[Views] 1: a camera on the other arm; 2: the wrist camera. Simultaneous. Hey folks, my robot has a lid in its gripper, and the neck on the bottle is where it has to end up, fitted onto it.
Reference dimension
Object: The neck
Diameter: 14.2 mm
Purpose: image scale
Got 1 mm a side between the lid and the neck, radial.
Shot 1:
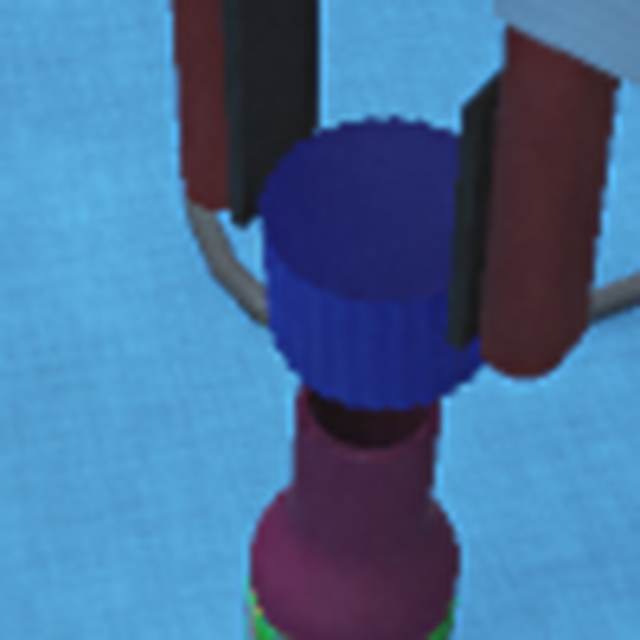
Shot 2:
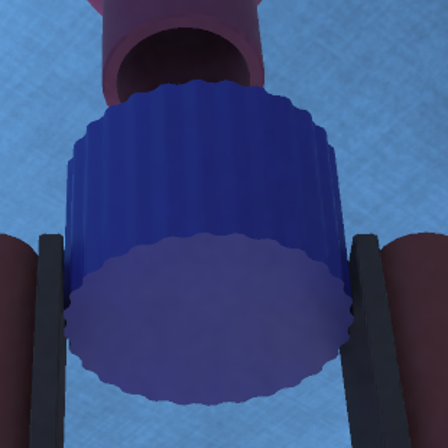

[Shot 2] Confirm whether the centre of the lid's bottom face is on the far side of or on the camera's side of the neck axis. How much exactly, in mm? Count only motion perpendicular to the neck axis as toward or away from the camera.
0.1 mm to the far side
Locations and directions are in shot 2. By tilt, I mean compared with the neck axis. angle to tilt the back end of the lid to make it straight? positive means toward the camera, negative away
+8°
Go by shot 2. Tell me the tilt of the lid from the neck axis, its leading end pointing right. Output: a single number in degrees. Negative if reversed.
1
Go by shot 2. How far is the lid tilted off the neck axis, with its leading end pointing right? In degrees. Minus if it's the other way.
1
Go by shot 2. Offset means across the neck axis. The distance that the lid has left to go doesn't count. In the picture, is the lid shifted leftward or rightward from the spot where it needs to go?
It's shifted rightward.
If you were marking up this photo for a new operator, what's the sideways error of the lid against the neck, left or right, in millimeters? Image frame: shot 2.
Right, 1.1 mm
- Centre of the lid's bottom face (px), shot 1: [386, 314]
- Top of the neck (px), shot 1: [369, 402]
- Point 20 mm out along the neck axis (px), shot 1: [383, 250]
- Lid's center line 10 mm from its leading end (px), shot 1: [385, 243]
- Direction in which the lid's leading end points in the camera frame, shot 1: [0.01, 0.67, 0.74]
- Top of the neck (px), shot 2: [183, 83]
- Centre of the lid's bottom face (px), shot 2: [201, 177]
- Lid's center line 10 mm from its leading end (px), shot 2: [205, 274]
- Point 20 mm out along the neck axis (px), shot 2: [191, 239]
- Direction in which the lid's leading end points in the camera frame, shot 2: [0.00, -0.80, 0.60]
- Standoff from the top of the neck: 12.6 mm
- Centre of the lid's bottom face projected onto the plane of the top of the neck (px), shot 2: [195, 83]
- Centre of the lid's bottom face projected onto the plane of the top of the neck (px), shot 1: [378, 407]
